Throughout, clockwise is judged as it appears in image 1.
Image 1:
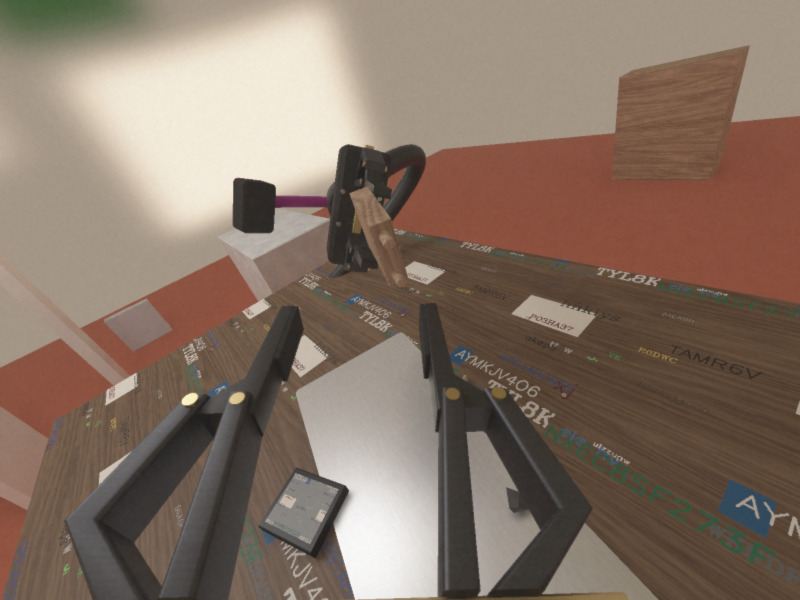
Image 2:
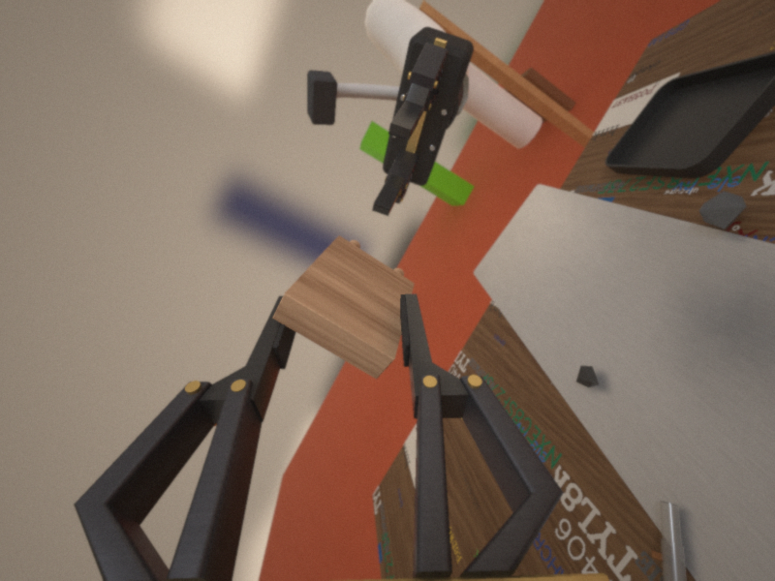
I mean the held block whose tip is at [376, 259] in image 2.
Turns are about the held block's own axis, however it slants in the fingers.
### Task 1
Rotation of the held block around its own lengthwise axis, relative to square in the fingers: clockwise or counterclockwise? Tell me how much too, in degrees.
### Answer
counterclockwise, 31°
